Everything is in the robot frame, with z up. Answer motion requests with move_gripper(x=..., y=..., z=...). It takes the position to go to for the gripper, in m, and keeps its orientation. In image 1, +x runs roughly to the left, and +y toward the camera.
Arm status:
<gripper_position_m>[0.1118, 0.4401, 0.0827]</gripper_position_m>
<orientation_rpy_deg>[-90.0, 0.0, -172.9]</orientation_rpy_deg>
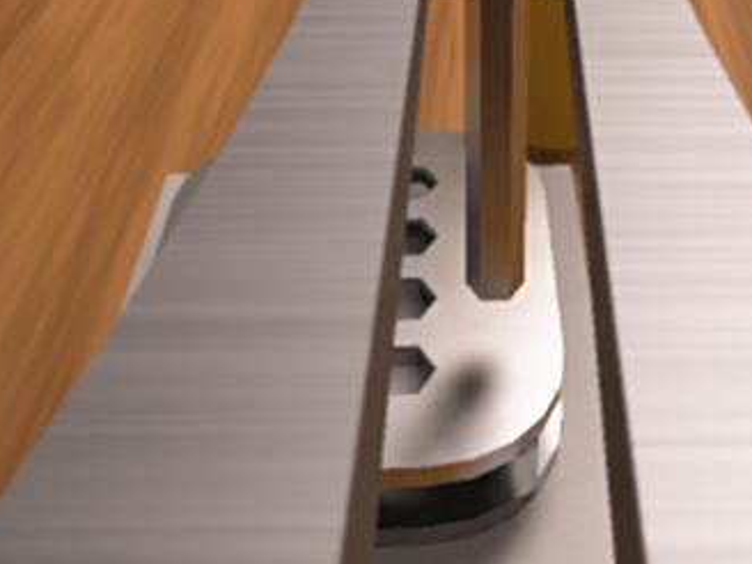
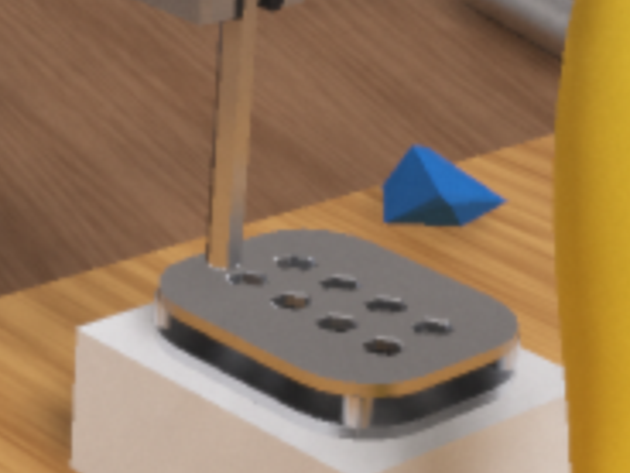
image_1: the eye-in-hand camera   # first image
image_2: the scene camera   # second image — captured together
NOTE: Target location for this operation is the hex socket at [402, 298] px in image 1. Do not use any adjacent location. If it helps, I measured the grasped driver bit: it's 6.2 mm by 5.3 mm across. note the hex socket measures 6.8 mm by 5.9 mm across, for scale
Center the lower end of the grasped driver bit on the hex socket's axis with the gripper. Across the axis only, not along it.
move_gripper(x=0.1226, y=0.4353, z=0.0827)
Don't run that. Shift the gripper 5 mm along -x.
move_gripper(x=0.1068, y=0.4401, z=0.0827)
